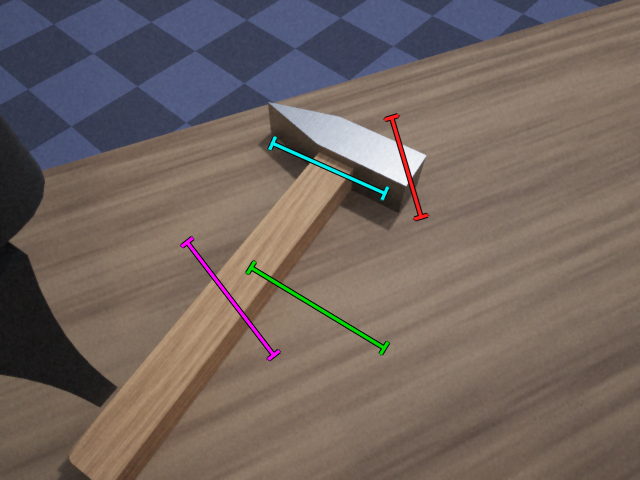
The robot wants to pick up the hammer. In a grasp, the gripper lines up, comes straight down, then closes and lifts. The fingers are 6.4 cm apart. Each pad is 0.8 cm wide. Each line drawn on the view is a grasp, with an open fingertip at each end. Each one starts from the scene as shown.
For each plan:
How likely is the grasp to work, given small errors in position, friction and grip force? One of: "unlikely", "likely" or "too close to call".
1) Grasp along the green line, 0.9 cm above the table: unlikely
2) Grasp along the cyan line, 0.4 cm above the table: unlikely
